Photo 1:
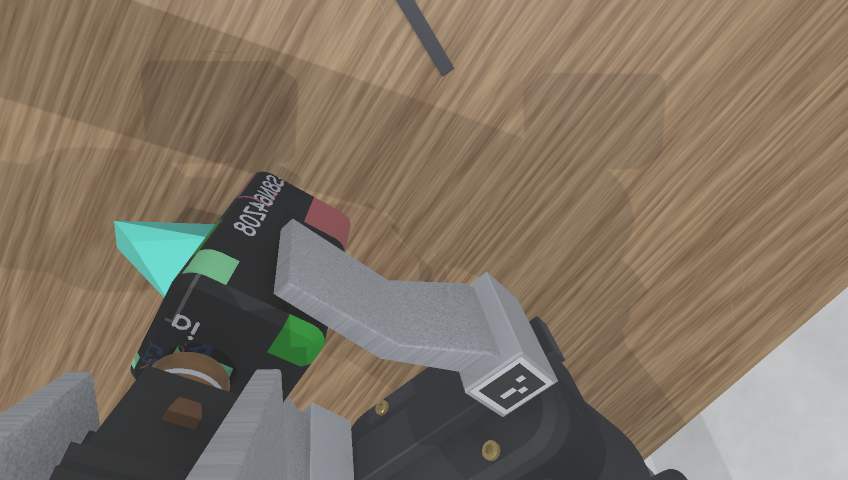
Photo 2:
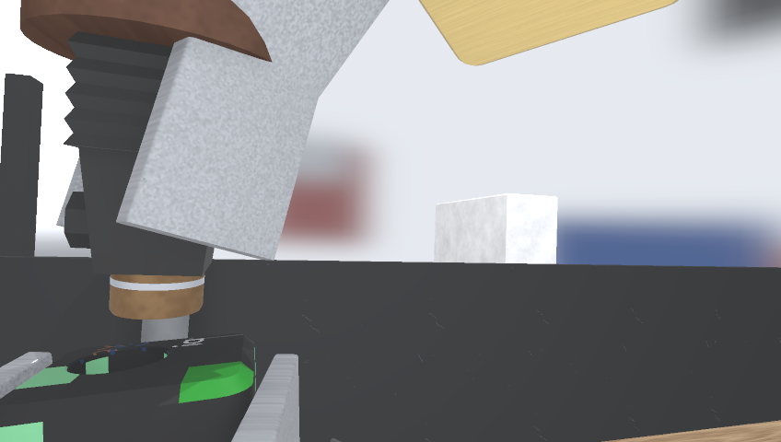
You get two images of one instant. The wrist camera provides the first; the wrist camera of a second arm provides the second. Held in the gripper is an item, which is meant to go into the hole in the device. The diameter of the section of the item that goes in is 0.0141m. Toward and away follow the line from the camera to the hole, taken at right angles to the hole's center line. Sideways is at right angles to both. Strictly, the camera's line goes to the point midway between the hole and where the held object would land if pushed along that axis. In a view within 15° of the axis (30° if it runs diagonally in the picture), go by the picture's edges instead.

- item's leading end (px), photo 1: (190, 380)
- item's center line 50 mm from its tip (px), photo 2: (173, 12)
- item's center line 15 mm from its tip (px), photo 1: (162, 449)
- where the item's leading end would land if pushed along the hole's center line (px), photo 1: (205, 351)
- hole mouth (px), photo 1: (199, 371)
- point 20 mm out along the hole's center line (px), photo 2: (116, 238)
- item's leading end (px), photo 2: (157, 308)
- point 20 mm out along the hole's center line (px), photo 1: (154, 458)
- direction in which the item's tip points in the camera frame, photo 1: [-0.15, -0.46, 0.87]
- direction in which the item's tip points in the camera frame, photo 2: [-0.08, 1.00, 0.05]

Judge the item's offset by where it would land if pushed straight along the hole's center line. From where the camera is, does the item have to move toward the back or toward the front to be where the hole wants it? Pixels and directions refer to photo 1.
back

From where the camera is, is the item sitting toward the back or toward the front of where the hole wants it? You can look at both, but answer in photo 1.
front
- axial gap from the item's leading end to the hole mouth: 7.7 mm
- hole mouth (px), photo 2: (120, 358)
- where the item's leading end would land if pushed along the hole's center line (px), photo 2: (159, 353)

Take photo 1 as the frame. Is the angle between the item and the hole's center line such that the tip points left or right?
left

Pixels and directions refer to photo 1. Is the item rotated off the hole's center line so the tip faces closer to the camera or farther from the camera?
farther

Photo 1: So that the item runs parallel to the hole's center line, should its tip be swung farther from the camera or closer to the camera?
closer
